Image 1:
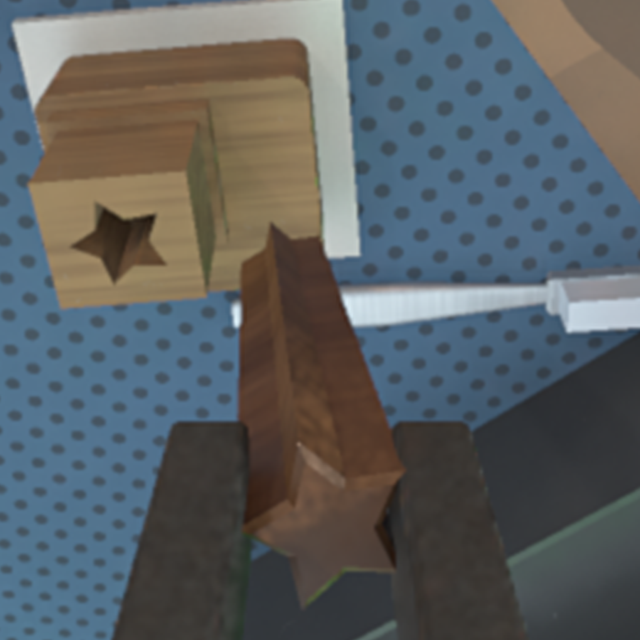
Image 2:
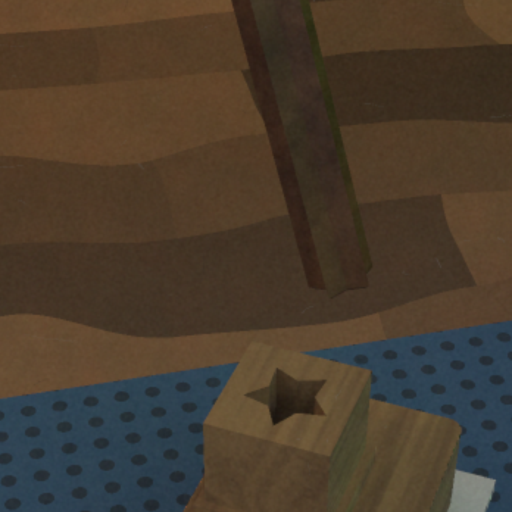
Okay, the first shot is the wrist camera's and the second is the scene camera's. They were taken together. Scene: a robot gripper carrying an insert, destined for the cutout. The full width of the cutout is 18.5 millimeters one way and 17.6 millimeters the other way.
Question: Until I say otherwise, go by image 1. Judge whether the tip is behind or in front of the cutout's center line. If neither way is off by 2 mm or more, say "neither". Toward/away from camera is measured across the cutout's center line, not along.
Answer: In front
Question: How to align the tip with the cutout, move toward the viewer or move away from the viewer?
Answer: Away
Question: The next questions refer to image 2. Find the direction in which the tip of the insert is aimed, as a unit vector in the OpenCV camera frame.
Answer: [0.26, 0.80, 0.55]
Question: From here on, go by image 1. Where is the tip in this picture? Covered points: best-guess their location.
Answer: (284, 260)
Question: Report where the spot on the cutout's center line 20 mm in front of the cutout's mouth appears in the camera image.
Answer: (99, 305)
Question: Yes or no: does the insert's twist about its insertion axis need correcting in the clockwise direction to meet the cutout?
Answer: No
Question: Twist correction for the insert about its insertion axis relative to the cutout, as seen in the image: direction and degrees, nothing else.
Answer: counterclockwise 5°
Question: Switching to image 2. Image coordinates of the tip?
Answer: (343, 283)
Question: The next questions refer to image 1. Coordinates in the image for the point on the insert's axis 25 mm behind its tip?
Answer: (291, 299)
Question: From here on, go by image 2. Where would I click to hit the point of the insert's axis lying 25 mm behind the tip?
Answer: (316, 178)
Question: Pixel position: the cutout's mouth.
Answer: (289, 396)
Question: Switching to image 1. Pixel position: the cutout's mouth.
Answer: (120, 242)
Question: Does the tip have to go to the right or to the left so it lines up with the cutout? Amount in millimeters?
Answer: 29.7 mm left
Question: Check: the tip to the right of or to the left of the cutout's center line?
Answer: Right
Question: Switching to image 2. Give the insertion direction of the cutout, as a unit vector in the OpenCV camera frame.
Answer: [-0.01, 0.69, 0.72]
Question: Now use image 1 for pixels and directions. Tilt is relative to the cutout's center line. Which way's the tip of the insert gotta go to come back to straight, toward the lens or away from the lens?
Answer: Toward
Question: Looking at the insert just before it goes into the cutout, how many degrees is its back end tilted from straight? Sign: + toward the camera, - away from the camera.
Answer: +19°
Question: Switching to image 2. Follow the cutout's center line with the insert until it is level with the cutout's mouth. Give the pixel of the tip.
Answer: (341, 312)
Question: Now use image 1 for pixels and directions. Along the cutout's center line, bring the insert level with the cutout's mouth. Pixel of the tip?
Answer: (285, 237)
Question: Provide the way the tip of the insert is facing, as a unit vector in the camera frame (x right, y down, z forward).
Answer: [-0.08, -0.17, 0.98]
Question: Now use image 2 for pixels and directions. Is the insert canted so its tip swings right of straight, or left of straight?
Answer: Right
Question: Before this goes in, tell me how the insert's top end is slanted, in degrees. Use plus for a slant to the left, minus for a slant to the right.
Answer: +16°
